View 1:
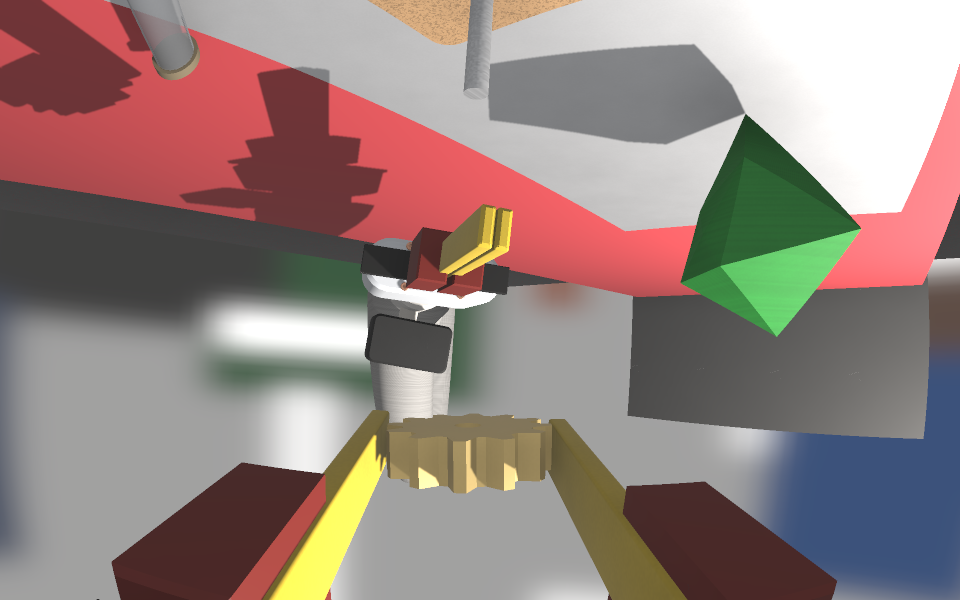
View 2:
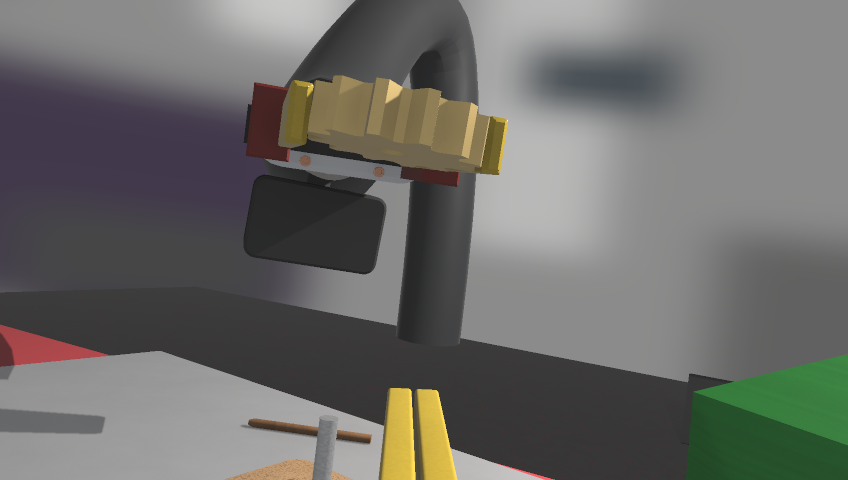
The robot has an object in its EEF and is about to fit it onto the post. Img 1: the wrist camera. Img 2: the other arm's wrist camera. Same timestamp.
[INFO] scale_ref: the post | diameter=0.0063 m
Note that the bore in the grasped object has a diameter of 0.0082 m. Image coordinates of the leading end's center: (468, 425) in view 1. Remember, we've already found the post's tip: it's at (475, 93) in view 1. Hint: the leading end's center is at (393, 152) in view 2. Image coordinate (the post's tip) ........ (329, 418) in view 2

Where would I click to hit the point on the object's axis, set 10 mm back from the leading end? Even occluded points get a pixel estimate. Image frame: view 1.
(468, 457)
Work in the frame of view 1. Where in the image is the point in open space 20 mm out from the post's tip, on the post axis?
(471, 165)
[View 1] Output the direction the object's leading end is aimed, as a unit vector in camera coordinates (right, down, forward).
[-0.01, -1.00, 0.09]
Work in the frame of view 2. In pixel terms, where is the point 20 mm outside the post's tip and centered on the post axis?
(336, 359)
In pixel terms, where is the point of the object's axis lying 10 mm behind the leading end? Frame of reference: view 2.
(399, 118)
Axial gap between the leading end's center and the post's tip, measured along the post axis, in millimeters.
87 mm
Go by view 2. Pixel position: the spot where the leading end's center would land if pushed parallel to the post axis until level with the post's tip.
(355, 458)
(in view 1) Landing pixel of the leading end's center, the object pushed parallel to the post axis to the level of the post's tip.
(482, 147)
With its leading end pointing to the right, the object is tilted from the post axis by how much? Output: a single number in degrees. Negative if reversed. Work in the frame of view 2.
-3.4
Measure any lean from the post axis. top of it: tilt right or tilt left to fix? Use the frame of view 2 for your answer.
left
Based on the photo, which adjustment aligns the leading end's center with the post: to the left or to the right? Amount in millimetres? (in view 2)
10 mm left
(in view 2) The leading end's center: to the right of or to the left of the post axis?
right
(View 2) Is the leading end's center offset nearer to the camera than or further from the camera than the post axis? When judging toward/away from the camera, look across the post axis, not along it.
nearer
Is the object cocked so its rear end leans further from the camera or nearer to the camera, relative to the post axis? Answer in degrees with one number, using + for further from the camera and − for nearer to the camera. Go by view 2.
0.7
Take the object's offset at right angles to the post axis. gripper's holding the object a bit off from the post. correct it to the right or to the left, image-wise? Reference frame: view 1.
to the left
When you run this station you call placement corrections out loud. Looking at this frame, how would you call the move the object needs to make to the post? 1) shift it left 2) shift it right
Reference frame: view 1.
1
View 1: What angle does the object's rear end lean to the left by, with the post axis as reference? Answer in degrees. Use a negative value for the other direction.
-3.5
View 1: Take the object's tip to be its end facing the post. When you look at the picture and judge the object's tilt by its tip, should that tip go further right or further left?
The tip should go further right.
